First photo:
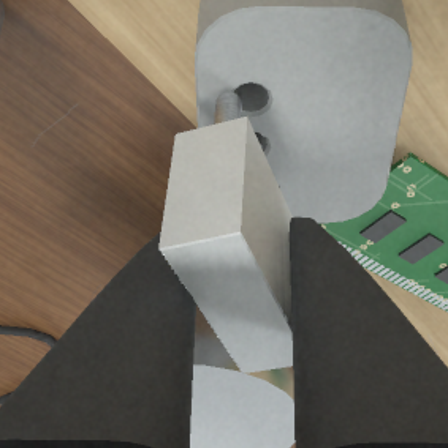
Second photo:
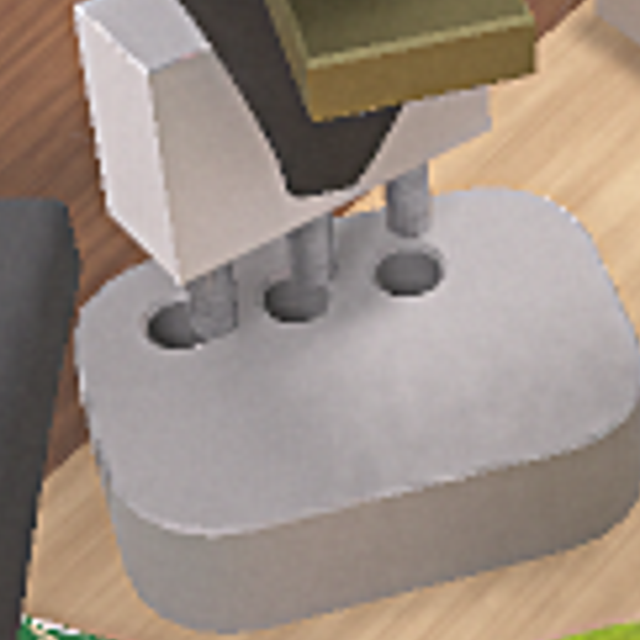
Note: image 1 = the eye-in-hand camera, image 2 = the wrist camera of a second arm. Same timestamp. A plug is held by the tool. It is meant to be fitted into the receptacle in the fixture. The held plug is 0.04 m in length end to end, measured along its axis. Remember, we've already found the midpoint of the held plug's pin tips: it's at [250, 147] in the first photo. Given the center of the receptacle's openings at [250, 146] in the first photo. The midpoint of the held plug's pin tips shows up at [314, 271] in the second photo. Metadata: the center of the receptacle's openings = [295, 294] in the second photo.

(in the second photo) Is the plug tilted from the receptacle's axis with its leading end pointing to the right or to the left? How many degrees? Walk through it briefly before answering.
Leading end at [314, 271]
10 mm back along its center line: [306, 199]
If it were straight, that would be at [306, 201]
The difference has a component of 0.4 px to the right
At about 10.0 px/mm, that's 0.4 / 10.0 = 0.0 mm
Its back end leans asin(0.0 / 10) = 0° that way
So: 0 degrees
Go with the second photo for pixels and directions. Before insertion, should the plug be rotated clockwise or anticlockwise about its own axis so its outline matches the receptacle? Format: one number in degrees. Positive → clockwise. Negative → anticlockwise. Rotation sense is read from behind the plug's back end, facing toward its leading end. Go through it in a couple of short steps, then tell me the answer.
Across its leading end, its midline runs from [197, 331] to [425, 214]
Matched to the receptacle, that would run from [178, 301] to [446, 242]
So it's rolled about 20° anticlockwise
So: +20
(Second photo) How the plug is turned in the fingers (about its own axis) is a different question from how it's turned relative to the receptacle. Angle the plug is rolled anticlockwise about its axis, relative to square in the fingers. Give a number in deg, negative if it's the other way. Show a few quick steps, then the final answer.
Across its leading end, its midline runs from [197, 331] to [425, 214]
Square in the fingers, that would run from [178, 301] to [446, 242]
So it's rolled about 20° anticlockwise
So: +20
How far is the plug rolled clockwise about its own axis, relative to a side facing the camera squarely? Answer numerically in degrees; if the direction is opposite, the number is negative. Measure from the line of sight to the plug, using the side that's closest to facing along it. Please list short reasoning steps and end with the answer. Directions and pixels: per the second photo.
Across its leading end, its midline runs from [197, 331] to [425, 214]
Square to the camera, that would run from [175, 285] to [450, 257]
So it's rolled about 30° anticlockwise
So: -30
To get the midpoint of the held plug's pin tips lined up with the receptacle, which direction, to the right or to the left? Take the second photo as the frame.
left
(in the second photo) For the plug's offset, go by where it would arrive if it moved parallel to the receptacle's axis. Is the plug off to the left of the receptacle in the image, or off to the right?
It's off to the right.
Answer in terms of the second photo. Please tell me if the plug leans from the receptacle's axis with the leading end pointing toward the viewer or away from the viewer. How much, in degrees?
toward, 2 degrees
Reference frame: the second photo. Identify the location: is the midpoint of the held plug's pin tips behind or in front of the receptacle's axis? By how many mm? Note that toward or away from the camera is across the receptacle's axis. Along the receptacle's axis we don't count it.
behind, 0.3 mm
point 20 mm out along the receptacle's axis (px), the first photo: [249, 220]
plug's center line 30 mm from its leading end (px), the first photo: [243, 265]
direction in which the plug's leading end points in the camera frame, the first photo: [0.03, -0.76, 0.65]
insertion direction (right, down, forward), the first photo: [0.00, -0.77, 0.64]
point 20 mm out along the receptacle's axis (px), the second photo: [278, 153]
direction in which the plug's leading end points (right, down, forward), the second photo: [-0.03, 0.72, 0.69]
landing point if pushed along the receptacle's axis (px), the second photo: [316, 289]
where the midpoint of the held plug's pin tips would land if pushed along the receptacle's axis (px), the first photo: [250, 138]
